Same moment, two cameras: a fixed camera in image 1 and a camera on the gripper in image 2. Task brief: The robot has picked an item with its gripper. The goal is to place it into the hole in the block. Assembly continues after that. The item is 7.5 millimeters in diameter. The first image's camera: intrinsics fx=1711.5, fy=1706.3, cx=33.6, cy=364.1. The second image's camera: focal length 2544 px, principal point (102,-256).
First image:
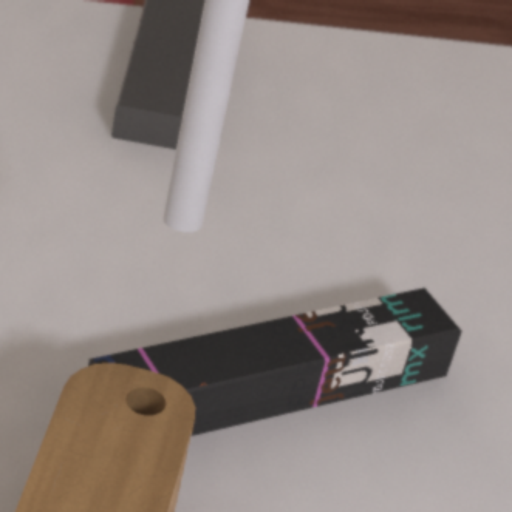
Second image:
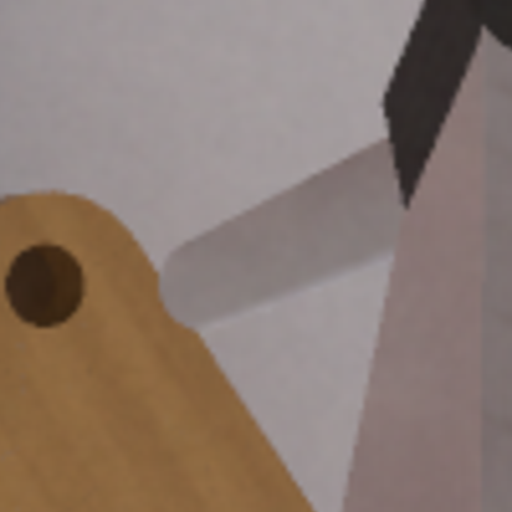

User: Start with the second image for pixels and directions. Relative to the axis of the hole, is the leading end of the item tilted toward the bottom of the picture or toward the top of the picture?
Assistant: Down

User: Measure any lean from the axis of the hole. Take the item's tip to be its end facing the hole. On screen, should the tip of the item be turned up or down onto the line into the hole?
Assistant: up

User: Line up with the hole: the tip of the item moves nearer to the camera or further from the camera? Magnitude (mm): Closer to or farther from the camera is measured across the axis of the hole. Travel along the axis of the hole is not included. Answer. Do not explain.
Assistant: Nearer, 0.6 mm

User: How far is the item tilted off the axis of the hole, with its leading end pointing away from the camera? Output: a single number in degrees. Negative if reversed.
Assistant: +4.9

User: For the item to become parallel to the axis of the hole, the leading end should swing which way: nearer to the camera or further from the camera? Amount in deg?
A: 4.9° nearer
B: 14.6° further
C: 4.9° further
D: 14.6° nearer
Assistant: A

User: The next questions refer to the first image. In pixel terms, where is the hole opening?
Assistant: (145,401)

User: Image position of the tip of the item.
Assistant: (182,221)

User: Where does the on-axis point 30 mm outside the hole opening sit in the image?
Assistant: (166,290)

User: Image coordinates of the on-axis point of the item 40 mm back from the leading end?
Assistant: (222,23)

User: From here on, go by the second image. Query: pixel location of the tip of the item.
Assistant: (201,285)

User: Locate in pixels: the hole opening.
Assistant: (45,285)

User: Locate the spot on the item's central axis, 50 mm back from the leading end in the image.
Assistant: (385,201)

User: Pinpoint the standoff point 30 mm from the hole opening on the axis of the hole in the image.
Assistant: (134,287)

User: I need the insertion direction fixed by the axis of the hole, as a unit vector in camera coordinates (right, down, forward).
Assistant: [-0.29, 0.19, 0.94]

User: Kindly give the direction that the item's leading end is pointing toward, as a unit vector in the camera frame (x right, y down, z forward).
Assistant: [-0.21, 0.31, 0.93]

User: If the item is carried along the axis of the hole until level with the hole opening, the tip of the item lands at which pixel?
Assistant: (50,283)

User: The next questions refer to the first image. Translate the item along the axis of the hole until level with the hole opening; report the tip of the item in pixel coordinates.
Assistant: (148,402)

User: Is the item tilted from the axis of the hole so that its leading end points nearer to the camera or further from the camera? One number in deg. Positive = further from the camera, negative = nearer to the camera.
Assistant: -8.0

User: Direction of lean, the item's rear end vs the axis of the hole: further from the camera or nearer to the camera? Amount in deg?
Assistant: Further, 8.0°
